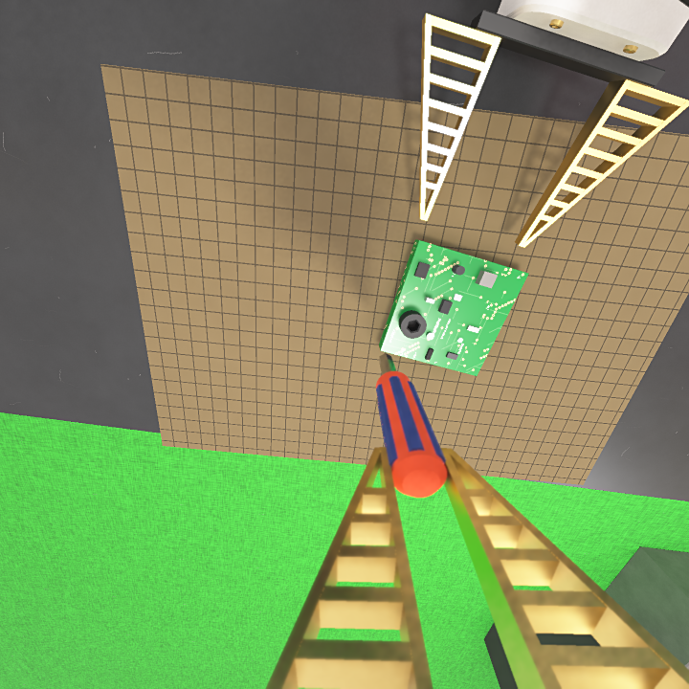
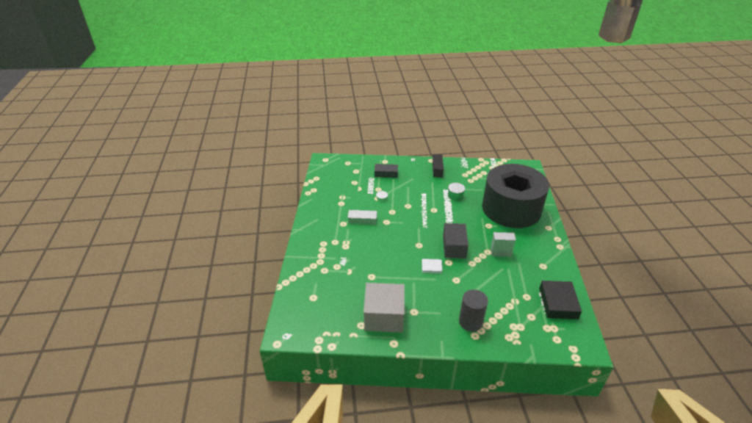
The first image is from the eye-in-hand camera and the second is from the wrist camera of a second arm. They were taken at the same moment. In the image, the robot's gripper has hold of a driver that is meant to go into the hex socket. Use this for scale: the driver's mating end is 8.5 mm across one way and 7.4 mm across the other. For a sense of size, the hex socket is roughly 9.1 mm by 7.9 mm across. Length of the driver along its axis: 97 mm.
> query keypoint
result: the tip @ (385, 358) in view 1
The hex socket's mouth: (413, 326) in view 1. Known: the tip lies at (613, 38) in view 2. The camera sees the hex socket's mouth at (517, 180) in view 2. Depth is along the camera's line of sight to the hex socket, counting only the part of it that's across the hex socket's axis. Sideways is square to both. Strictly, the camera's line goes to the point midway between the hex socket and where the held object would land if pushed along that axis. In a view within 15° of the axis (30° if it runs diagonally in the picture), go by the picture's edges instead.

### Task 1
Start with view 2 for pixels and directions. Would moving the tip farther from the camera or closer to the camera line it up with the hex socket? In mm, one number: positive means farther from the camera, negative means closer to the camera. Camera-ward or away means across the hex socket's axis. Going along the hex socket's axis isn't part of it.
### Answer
-22
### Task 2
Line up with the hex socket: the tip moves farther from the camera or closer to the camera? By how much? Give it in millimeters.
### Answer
Closer, 22 mm
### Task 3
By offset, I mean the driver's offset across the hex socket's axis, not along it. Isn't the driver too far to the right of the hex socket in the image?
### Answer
Yes
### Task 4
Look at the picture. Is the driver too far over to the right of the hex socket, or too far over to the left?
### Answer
right
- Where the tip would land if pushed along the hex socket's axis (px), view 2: (577, 156)
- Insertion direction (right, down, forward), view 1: [0.02, -0.37, 0.93]
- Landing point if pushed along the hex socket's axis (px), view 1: (378, 337)
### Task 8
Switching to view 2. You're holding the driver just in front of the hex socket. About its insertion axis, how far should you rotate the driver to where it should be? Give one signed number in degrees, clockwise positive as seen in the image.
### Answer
+15°
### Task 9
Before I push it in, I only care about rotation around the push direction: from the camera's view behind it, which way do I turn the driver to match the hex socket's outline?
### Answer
Clockwise
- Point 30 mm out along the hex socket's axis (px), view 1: (423, 340)
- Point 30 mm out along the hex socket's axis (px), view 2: (538, 92)
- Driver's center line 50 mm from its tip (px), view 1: (397, 402)
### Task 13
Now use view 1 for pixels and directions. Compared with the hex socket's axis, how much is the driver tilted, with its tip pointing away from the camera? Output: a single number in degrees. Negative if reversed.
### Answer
0
